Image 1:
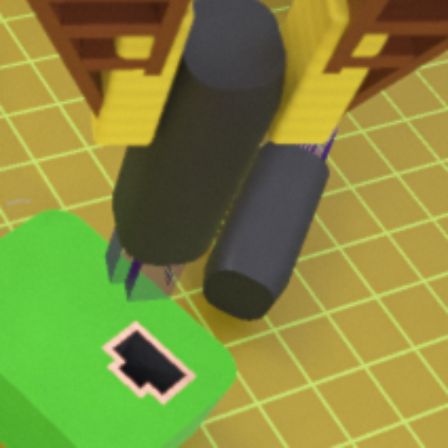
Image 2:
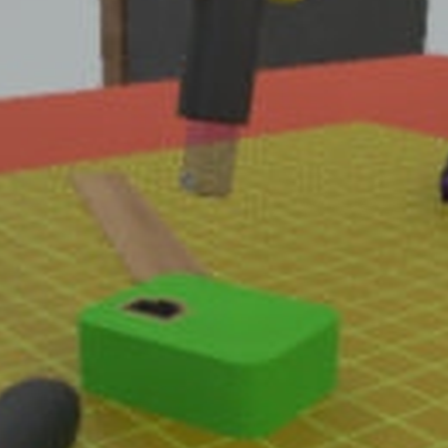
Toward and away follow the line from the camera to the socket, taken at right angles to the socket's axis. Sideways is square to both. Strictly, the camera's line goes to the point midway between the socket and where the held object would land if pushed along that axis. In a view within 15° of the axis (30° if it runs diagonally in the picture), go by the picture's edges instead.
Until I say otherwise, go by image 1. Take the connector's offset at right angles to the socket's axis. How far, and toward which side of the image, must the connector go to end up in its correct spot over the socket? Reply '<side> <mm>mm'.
right 9.0mm
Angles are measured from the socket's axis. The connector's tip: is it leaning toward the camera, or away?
away
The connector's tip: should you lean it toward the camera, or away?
toward
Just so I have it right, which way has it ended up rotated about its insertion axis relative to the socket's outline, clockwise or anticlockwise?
Clockwise
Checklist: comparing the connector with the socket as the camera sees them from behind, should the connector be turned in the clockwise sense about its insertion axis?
No
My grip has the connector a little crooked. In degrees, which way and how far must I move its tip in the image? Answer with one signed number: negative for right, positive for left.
4°
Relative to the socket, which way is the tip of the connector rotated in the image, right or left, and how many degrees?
Right, 4 degrees
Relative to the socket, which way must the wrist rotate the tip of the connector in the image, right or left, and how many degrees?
Left, 4 degrees
